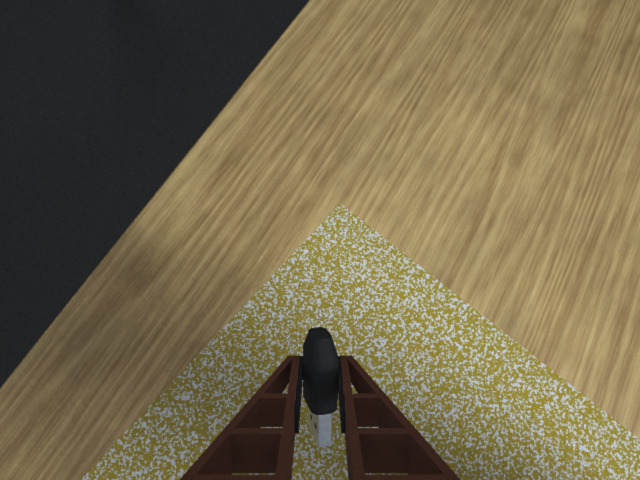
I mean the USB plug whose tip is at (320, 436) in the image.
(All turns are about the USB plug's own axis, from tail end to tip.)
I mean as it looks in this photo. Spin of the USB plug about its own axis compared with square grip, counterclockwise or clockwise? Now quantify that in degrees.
16.0° counterclockwise
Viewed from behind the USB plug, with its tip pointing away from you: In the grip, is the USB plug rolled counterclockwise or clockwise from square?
counterclockwise
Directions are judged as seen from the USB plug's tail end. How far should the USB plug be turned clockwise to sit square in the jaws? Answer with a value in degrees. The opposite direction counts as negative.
16.0
